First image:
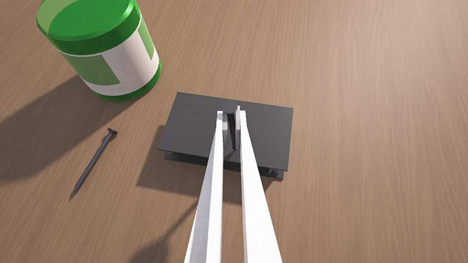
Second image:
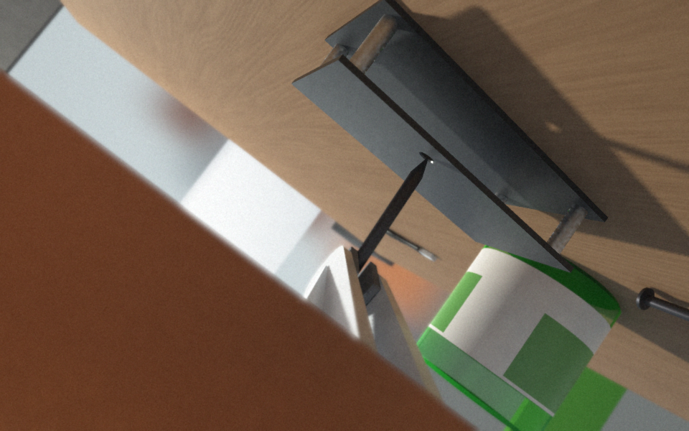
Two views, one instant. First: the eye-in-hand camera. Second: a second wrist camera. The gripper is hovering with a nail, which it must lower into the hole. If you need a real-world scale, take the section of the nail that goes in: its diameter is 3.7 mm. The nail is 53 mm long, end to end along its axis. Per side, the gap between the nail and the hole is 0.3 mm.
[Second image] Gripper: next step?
Tilt the nail's back end 2 deg to the left, pivoting on its tip. Move the nail 1.6 mm away from the viewer. Then push it straight in.

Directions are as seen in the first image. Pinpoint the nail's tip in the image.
(235,149)

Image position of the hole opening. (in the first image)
(235,147)

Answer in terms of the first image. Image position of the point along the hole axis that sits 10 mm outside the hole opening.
(235,141)

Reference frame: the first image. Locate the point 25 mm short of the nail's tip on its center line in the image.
(233,132)

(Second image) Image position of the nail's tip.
(427,158)

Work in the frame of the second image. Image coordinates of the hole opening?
(426,157)

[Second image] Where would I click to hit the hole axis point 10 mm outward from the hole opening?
(405,186)

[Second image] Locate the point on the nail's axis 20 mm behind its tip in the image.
(386,219)

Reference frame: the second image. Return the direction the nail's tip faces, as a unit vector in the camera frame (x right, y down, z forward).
[0.56, -0.83, 0.08]

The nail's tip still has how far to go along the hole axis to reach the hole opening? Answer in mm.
0.5 mm

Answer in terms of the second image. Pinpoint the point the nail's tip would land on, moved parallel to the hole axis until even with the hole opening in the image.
(428,157)

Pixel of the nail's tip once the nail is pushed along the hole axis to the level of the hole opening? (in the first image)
(235,149)
